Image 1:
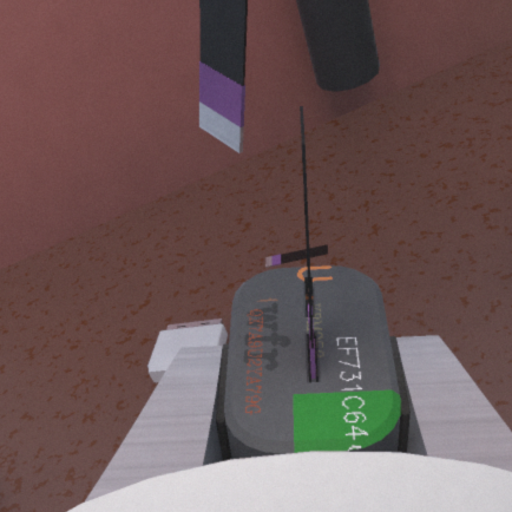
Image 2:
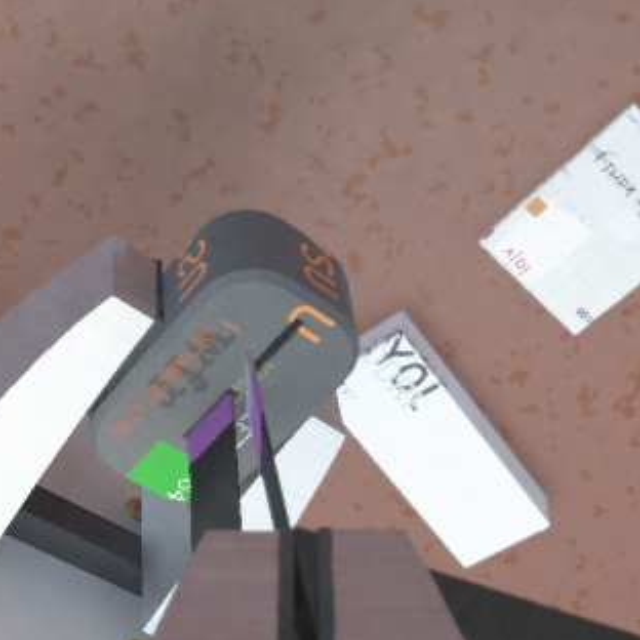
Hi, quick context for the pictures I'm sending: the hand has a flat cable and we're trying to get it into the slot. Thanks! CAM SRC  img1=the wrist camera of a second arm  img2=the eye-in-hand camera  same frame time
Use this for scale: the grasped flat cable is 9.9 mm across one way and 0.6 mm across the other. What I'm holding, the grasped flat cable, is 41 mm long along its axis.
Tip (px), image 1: (220, 139)
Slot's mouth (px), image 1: (309, 295)
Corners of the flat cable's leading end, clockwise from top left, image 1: (199, 126), (203, 125), (242, 152), (239, 153)
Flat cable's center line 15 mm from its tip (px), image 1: (222, 36)
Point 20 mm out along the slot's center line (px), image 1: (304, 188)
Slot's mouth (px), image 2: (275, 347)
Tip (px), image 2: (248, 382)
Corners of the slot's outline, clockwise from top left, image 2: (296, 318), (304, 324), (254, 375), (246, 370)
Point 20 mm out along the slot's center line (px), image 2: (286, 444)
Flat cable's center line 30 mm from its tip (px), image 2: (296, 592)
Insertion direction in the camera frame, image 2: [-0.07, -0.70, 0.71]
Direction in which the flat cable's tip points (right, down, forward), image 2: [-0.17, -0.75, 0.64]
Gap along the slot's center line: 24.7 mm
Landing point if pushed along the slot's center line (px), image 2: (238, 262)
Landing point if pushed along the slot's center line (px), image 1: (237, 271)
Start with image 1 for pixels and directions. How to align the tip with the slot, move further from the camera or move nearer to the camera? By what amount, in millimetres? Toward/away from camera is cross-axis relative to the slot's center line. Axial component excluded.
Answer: Nearer, 8.2 mm
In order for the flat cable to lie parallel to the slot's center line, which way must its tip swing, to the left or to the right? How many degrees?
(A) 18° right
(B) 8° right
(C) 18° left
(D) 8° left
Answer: B
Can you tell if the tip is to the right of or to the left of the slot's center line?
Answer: Left
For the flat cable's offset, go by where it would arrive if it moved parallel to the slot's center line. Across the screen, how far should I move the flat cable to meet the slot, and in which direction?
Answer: 11.8 mm to the right
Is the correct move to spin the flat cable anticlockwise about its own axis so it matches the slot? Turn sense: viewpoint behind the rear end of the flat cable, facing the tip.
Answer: No
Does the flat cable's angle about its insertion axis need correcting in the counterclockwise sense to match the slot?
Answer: No.
